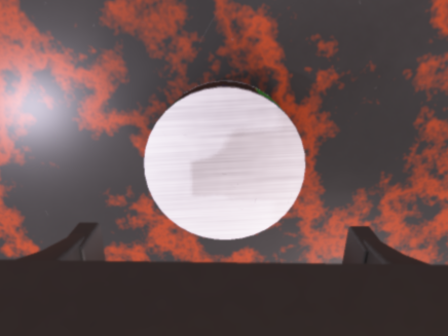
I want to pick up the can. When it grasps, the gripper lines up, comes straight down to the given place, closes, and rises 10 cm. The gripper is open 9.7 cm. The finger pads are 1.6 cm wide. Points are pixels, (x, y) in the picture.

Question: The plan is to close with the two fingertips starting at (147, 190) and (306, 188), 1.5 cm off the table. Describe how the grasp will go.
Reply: It's held firmly, and lifts cleanly.
